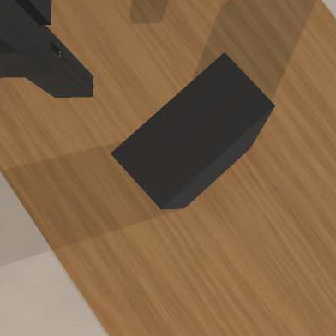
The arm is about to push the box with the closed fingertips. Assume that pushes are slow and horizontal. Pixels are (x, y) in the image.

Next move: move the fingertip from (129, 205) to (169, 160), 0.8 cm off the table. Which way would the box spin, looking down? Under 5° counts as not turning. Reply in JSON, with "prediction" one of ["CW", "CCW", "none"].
{"prediction": "CW"}
